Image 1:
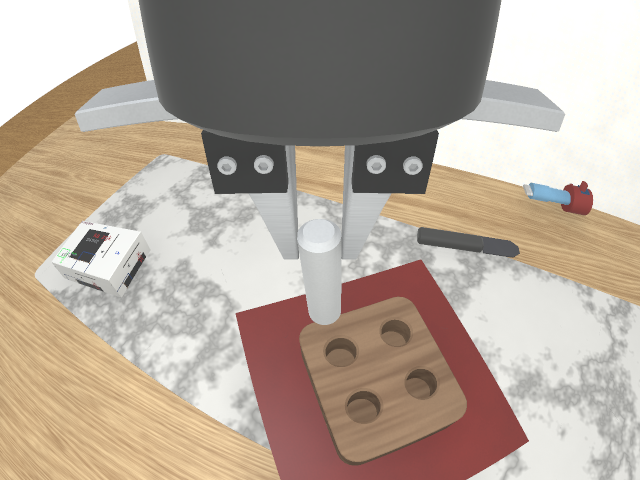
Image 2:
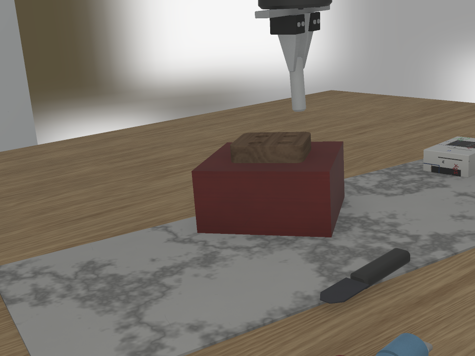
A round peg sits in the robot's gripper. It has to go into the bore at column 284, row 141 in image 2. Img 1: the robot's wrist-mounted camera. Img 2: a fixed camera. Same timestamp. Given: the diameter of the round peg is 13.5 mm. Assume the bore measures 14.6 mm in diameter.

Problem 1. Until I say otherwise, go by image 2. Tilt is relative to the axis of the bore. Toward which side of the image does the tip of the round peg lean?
Right

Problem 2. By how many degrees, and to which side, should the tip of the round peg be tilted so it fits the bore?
2° to the left

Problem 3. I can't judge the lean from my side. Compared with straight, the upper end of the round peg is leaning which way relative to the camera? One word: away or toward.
away

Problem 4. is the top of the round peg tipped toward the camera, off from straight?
no

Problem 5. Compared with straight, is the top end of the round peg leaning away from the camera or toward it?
Away

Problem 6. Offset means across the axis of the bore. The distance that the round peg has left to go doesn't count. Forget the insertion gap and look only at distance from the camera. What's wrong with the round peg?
Too far from the camera.

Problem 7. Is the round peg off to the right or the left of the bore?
It's off to the right.

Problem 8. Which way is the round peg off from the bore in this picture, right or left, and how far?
Right, 15.2 mm
